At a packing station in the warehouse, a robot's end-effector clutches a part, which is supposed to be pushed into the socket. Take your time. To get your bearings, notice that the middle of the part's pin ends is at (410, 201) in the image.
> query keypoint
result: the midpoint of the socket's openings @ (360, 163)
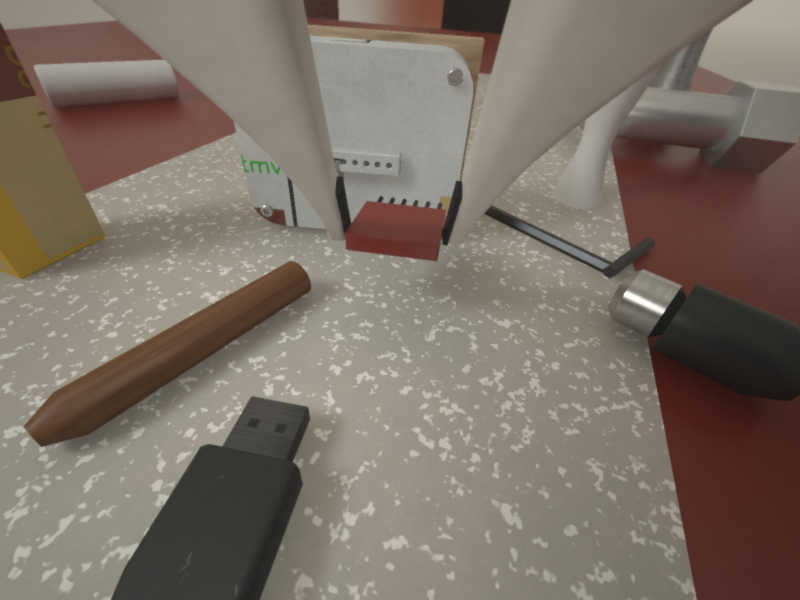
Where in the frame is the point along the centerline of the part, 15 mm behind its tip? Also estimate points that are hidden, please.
(401, 222)

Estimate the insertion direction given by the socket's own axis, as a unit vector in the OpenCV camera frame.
[0.08, -0.63, 0.77]

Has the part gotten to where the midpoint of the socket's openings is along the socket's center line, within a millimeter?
No

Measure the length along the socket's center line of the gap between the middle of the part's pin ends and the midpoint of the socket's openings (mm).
10.9

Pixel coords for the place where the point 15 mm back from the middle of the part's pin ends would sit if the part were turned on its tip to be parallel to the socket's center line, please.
(407, 226)

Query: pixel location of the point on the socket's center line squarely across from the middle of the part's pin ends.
(354, 177)

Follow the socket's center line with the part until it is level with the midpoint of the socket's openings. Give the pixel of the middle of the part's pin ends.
(412, 186)

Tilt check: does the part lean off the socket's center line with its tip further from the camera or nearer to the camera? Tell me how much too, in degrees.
2.7 degrees further

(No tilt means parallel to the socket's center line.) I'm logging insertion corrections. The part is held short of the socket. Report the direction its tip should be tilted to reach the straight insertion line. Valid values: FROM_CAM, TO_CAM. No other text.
TO_CAM

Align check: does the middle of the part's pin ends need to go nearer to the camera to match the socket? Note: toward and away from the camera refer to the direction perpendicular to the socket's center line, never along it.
Yes

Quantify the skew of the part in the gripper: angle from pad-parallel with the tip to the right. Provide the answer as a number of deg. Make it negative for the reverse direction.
9.7

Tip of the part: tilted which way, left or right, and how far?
6.4° to the right

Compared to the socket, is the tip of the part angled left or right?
Right.

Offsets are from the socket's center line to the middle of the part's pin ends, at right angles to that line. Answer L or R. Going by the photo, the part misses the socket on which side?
R
